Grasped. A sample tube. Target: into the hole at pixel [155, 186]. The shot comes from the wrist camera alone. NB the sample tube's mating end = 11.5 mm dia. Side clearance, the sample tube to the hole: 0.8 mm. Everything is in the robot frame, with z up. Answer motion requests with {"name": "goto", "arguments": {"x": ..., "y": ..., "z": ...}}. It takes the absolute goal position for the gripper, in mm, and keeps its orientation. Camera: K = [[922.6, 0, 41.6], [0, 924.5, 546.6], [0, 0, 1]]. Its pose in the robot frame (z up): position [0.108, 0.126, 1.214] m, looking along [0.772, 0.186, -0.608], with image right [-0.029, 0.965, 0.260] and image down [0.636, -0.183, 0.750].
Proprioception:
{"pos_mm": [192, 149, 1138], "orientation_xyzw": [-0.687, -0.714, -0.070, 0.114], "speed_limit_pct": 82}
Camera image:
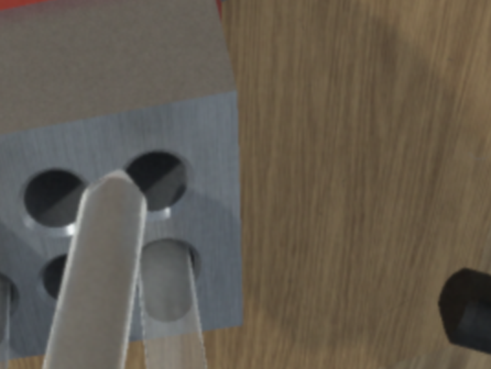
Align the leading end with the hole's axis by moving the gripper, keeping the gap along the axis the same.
{"name": "goto", "arguments": {"x": 202, "y": 158, "z": 1140}}

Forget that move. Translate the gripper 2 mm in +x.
{"name": "goto", "arguments": {"x": 194, "y": 149, "z": 1138}}
